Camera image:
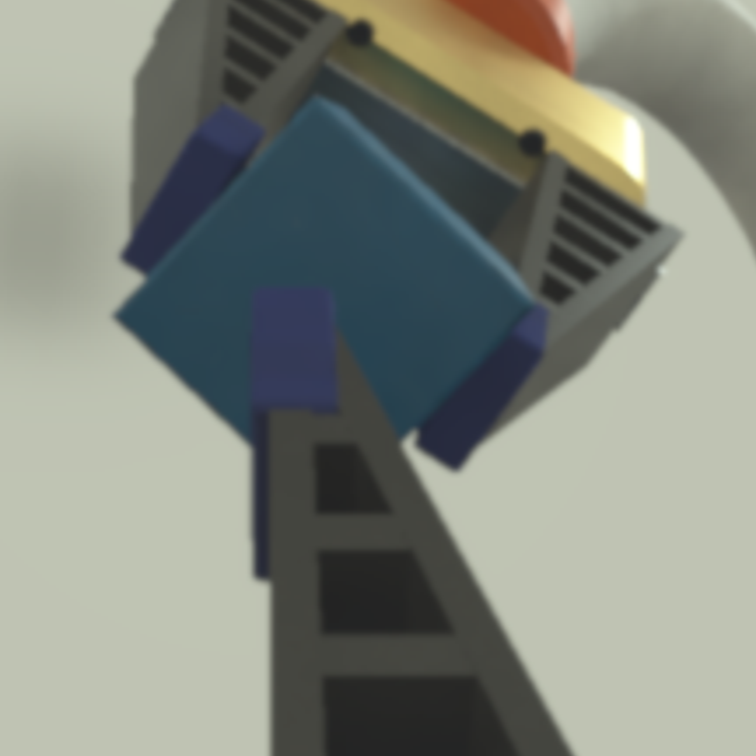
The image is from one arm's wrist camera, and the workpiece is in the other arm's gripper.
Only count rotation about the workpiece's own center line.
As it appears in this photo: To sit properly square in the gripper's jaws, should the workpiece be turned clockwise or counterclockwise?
Counterclockwise
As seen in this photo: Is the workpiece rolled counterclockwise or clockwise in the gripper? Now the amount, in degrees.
Clockwise, 11°
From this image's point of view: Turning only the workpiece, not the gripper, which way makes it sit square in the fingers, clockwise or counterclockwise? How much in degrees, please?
Counterclockwise, 11°
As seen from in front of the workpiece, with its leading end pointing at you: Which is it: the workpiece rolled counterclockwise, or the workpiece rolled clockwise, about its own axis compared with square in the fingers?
Clockwise
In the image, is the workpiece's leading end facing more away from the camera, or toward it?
Toward
